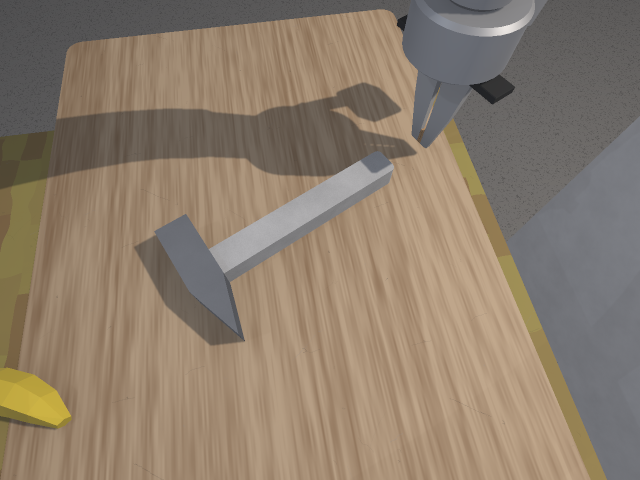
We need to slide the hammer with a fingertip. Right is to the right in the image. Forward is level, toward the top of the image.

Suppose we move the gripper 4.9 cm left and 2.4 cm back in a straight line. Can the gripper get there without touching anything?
No.
